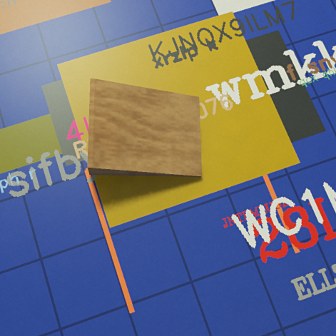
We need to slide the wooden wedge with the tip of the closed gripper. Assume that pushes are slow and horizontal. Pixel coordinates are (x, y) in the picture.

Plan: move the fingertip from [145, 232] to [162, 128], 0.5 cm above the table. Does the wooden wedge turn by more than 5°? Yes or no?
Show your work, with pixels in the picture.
In the picture, it goes mostly up.
The center of mass is at [131, 131].
The push's line passes right of the center of mass.
Pushing up, right of the center of mass, turns it counterclockwise.
Answer: Yes
